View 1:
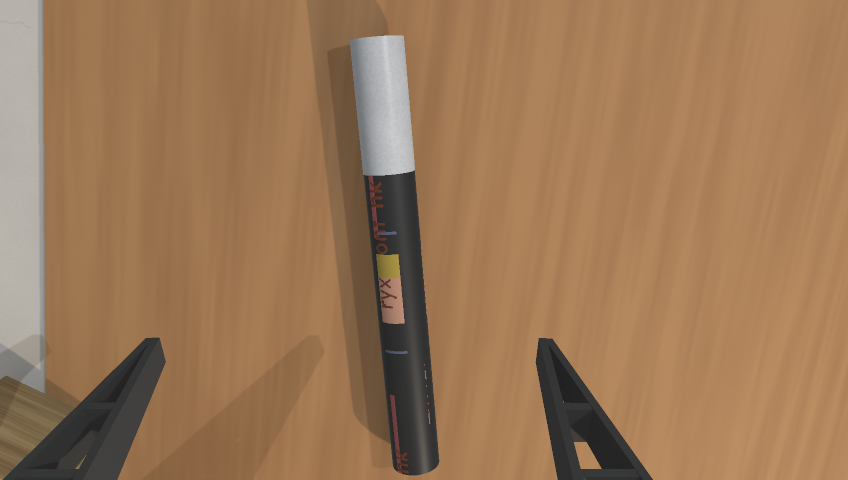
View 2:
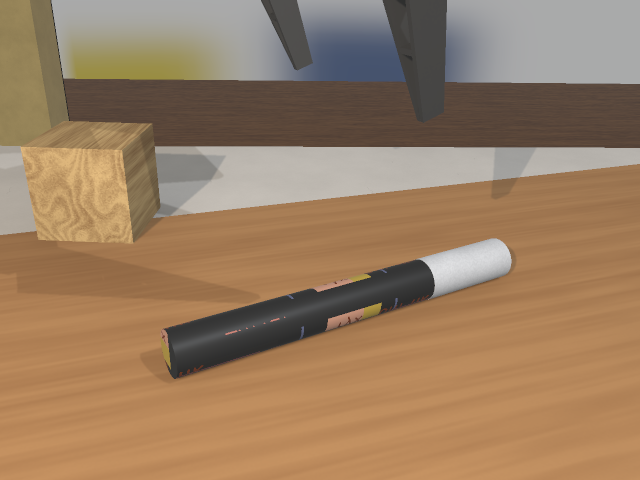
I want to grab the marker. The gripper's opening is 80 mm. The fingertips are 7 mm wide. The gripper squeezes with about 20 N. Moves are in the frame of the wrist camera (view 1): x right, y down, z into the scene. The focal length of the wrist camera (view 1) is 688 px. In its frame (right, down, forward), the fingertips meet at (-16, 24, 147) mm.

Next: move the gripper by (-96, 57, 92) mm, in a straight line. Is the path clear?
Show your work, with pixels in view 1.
Path of the gripper's tip: (350, 350) to (104, 471)
Height above the table: 83 mm to 5 mm
After 89 mm, a finger hits the wooden cube at (0, 478).
Answer: No.
